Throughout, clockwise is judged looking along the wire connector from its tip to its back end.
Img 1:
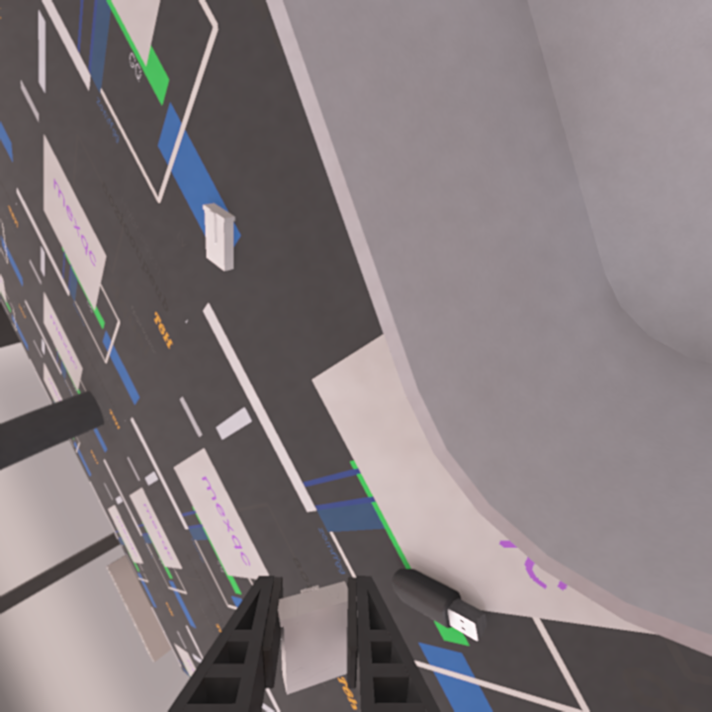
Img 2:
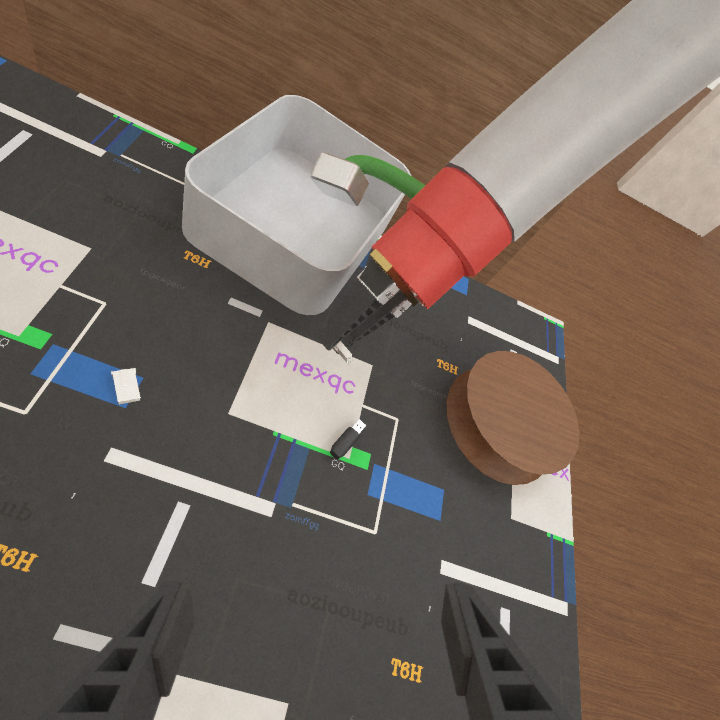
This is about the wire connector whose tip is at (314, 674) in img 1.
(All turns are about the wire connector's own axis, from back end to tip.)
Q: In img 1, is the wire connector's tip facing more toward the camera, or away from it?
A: away
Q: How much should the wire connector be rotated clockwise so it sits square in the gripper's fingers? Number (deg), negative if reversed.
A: -18.9
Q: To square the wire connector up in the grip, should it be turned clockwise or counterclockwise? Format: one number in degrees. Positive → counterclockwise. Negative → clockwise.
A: 18.9
